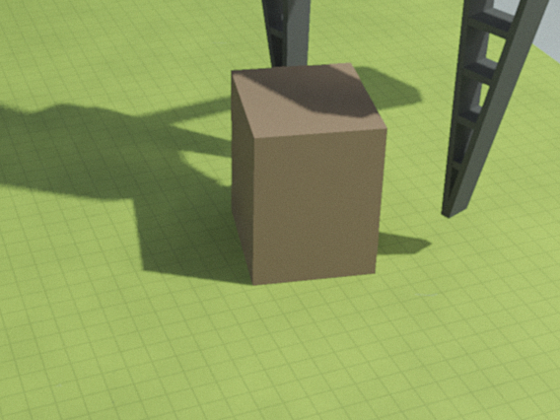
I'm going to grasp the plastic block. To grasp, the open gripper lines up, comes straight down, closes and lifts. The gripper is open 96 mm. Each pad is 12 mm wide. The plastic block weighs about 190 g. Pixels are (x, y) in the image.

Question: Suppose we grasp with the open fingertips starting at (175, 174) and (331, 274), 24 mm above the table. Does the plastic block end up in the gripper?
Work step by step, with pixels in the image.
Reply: Way in: clear.
The fingers overlap it by 45 mm from their tips.
They meet a corner or a slope.
That's too steep for friction to hold.
Answer: No
